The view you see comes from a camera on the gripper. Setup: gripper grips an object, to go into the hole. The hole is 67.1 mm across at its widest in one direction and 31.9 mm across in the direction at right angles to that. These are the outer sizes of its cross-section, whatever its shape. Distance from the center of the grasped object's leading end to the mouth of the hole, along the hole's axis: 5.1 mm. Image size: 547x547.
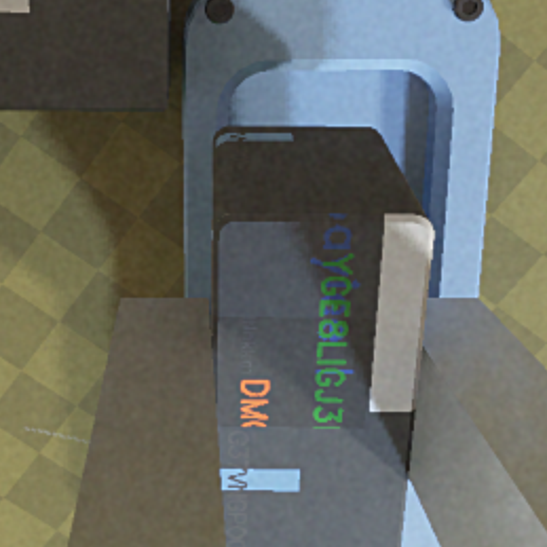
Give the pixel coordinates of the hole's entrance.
(328, 280)
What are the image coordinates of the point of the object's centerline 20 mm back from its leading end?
(301, 381)
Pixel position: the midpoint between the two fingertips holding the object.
(297, 361)
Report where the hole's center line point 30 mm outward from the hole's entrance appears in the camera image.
(364, 373)
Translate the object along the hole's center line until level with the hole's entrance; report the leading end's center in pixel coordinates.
(286, 294)
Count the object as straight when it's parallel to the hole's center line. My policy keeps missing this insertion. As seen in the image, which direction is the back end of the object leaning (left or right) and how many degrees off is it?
Left, 3 degrees
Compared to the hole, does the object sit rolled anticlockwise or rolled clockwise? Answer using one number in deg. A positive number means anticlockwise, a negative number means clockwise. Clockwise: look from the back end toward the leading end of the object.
0
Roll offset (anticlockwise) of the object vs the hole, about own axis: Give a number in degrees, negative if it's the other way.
0
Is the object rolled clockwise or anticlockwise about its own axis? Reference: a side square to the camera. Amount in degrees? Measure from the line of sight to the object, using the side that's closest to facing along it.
clockwise, 10°
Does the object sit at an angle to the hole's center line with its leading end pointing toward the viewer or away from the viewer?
toward
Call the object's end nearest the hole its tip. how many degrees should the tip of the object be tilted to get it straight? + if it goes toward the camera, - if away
-4°
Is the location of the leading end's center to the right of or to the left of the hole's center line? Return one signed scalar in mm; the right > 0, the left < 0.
-7
